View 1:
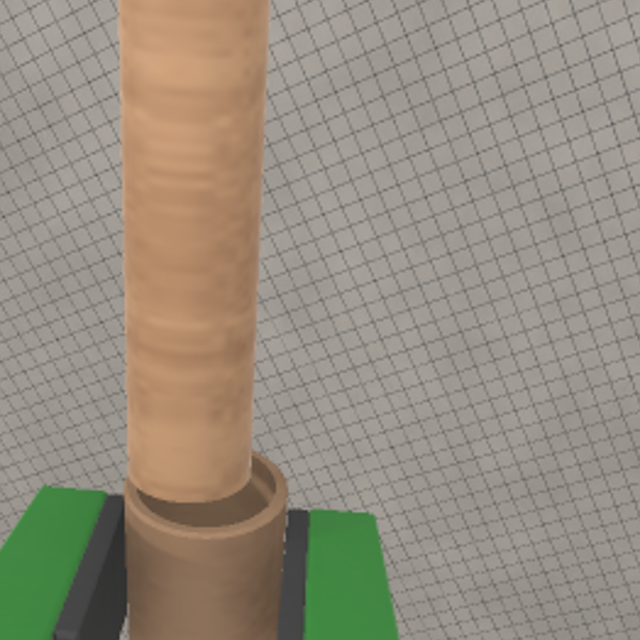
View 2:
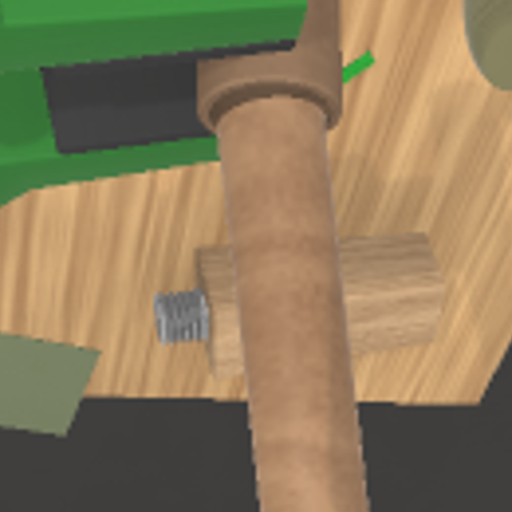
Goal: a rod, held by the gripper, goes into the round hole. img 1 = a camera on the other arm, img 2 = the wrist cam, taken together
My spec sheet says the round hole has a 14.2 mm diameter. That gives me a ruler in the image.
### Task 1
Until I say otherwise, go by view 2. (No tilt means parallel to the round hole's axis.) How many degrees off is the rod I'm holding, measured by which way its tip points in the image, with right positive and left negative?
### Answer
-5°
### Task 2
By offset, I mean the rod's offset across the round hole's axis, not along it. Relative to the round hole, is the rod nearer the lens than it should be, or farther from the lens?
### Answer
Nearer
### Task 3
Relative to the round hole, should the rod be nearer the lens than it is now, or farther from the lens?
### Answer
Farther
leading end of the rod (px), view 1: x=189, y=470
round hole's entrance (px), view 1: x=206, y=484
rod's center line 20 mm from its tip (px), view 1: x=191, y=282
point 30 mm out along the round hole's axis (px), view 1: x=211, y=204
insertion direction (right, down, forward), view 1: [-0.07, 0.81, 0.58]
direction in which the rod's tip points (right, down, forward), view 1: [-0.07, 0.86, 0.51]
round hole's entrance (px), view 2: x=270, y=115
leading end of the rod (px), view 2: x=270, y=124
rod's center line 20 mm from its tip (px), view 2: x=290, y=300
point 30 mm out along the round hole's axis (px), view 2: x=276, y=378
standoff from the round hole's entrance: 1.7 mm
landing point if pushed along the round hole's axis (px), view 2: x=270, y=108
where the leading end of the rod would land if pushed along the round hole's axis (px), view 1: x=189, y=484
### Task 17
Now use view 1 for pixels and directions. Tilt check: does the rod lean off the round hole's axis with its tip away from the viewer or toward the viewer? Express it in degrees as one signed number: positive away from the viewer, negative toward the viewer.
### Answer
-5
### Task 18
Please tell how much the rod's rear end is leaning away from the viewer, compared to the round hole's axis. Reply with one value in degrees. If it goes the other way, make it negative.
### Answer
5
